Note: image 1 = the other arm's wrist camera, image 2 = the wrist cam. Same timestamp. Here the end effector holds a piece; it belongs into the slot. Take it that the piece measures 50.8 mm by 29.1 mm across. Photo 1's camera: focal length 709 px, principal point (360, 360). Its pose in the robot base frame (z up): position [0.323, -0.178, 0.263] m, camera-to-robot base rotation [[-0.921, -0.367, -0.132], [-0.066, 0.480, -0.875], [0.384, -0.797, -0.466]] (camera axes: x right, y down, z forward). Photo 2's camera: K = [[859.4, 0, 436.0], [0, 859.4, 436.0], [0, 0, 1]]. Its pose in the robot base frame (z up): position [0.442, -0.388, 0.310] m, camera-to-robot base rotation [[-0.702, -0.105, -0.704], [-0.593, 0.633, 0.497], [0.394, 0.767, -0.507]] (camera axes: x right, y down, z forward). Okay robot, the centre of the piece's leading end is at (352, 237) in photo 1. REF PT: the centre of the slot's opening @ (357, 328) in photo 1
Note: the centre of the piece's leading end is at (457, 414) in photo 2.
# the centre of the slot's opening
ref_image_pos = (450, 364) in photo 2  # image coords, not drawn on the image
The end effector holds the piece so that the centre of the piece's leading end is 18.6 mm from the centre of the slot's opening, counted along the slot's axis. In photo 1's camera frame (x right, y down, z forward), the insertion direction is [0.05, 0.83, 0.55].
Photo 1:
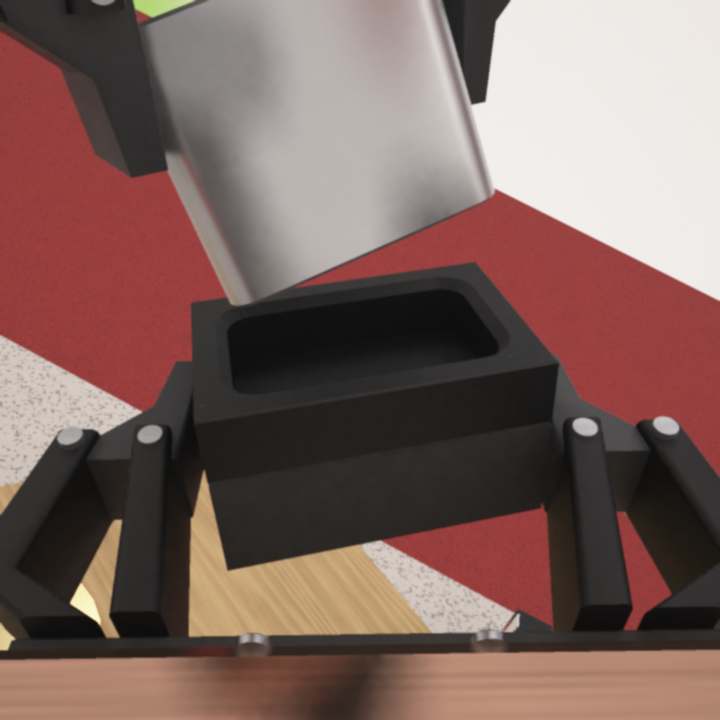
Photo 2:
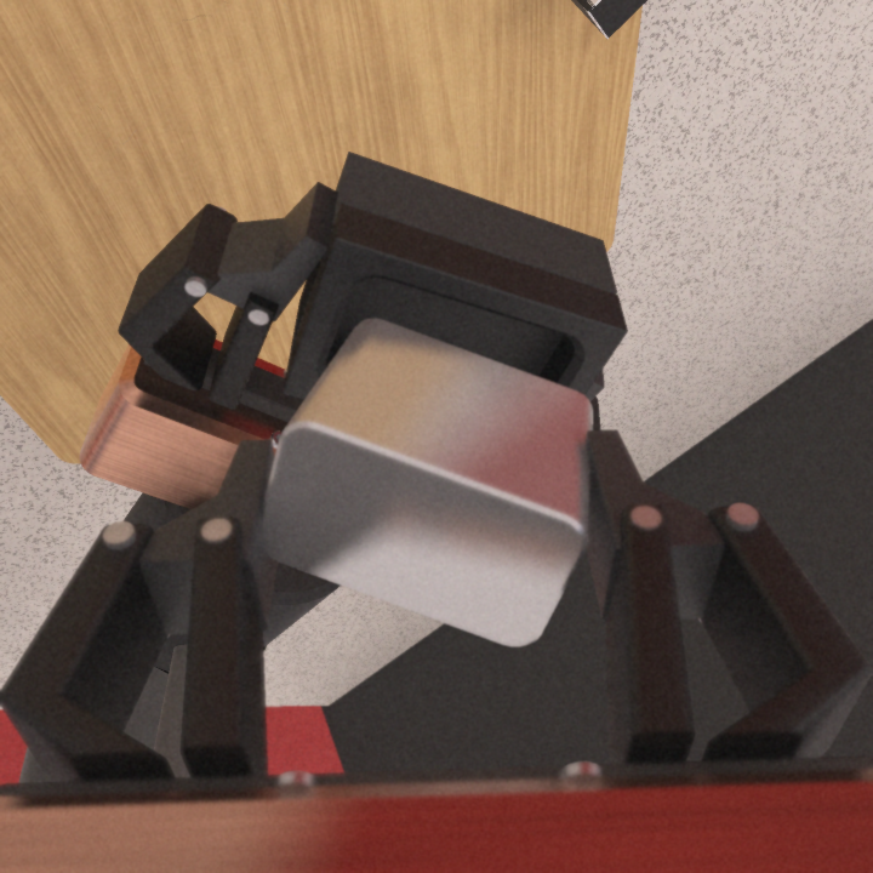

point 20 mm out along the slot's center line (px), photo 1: (352, 235)
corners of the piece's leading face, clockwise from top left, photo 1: (225, 273), (443, 177), (500, 196), (238, 312)
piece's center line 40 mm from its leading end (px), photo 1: (267, 15)
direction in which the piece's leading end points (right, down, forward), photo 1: [0.34, 0.84, 0.42]
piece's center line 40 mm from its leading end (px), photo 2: (419, 525)
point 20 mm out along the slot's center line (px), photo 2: (451, 426)
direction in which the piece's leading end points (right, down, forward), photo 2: [0.18, -0.48, 0.86]
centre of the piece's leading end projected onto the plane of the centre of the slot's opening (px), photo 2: (455, 357)
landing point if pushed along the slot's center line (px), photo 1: (357, 322)
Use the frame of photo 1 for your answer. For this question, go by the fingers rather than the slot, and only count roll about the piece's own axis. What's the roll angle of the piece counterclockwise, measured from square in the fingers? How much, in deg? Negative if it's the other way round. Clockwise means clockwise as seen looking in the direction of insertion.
-18.7
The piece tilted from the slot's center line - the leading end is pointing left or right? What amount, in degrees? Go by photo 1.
right, 16.9°
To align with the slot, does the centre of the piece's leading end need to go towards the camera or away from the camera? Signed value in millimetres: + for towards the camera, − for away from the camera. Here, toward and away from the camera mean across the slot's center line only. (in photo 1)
2
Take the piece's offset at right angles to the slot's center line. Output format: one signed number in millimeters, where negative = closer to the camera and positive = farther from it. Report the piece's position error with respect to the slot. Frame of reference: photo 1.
2
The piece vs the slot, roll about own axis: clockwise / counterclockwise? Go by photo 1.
counterclockwise
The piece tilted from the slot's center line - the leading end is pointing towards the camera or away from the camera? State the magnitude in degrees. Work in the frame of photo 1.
towards, 7.4°
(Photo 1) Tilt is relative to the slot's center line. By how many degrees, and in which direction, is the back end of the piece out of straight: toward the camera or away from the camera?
7.4°, away from the camera
